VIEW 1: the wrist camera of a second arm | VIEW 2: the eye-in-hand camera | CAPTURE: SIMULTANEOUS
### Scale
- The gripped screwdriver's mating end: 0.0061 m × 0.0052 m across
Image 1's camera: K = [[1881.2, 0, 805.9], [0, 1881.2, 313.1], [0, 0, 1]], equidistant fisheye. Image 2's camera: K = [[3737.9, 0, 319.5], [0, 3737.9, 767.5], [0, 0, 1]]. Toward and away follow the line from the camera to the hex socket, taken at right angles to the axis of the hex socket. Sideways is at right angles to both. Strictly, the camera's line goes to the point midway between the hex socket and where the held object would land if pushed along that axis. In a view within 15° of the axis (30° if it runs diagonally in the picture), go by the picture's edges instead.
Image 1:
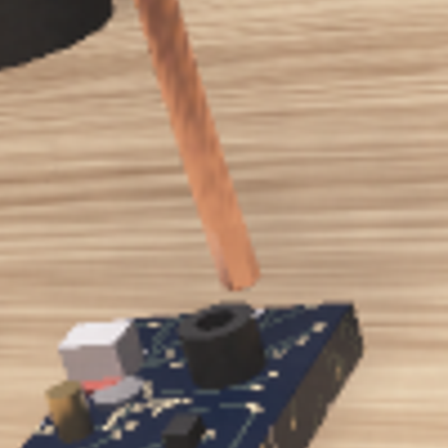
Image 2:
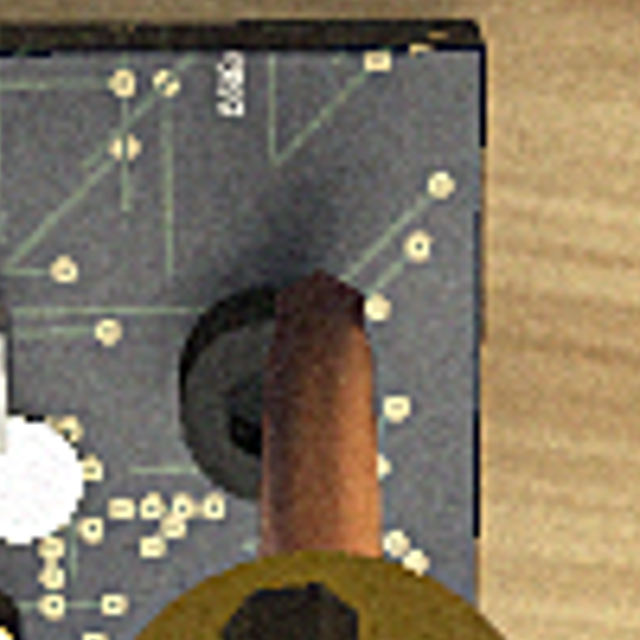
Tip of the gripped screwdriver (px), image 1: (242, 283)
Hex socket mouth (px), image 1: (215, 320)
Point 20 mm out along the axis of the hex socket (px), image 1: (179, 194)
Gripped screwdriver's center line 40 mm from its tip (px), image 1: (164, 29)
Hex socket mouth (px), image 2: (275, 413)
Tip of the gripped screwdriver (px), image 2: (320, 317)
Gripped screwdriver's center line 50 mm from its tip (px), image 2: (320, 601)
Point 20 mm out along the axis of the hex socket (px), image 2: (287, 516)
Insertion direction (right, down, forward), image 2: [-0.04, -0.37, 0.93]
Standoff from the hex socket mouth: 2.4 mm
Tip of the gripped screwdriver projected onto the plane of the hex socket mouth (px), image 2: (318, 306)
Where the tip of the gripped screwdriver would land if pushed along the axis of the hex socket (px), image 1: (246, 298)
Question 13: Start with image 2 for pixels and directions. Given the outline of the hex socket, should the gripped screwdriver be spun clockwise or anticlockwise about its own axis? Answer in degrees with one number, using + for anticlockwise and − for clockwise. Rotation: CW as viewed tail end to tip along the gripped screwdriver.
0
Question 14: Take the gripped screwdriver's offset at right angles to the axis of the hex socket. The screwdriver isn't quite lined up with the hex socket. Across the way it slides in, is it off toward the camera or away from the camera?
toward
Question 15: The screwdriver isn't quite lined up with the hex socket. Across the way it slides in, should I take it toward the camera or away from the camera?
away
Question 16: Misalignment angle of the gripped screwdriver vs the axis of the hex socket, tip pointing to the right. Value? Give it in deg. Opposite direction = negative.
3
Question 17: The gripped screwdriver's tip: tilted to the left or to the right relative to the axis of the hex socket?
Right
